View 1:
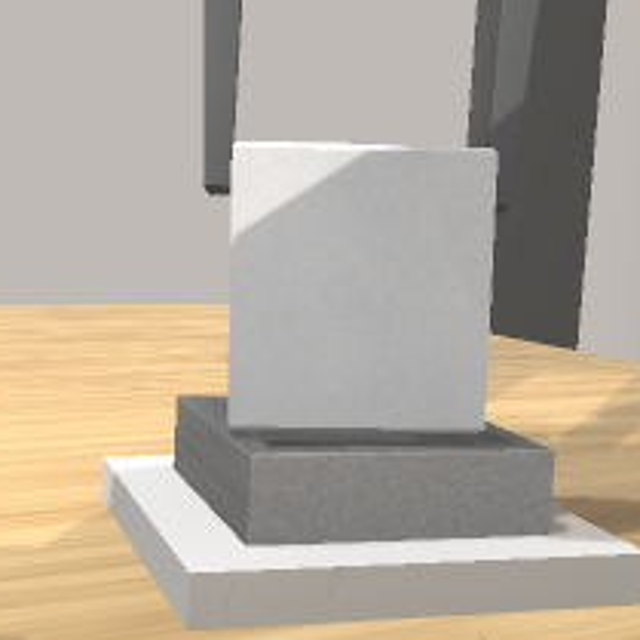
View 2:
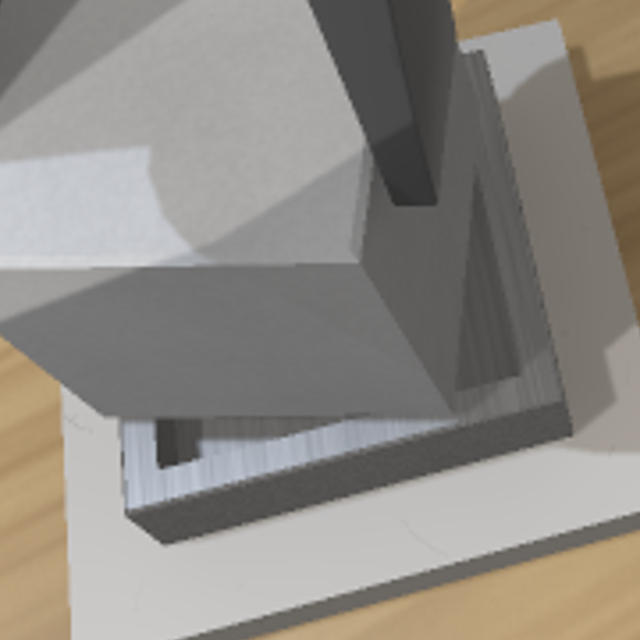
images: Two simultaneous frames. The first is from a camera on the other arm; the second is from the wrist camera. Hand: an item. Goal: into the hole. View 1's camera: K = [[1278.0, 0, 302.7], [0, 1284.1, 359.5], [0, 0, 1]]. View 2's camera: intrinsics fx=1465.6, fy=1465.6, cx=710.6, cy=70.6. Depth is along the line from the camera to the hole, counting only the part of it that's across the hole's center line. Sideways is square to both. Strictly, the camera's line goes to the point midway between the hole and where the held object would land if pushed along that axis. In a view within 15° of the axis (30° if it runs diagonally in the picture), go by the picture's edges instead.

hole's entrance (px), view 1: (352, 420)
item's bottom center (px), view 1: (346, 409)
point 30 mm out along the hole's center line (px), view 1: (365, 218)
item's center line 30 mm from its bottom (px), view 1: (352, 206)
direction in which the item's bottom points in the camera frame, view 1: [-0.02, 0.99, 0.15]
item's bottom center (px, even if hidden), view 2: (304, 256)
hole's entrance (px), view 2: (319, 260)
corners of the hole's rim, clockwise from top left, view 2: (134, 155), (458, 79), (521, 375), (157, 470)
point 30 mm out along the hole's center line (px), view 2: (240, 122)
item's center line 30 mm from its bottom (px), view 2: (210, 119)
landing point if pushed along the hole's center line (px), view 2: (308, 263)
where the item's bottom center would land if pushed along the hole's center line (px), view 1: (345, 420)
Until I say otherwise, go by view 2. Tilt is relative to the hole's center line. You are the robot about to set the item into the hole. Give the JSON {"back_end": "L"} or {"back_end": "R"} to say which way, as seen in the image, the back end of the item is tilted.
{"back_end": "L"}
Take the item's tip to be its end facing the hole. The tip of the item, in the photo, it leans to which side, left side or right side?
right
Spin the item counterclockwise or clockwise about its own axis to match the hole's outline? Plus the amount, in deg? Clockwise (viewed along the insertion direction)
counterclockwise, 15 deg
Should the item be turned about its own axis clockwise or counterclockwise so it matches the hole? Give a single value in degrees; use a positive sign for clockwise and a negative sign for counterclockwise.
-15
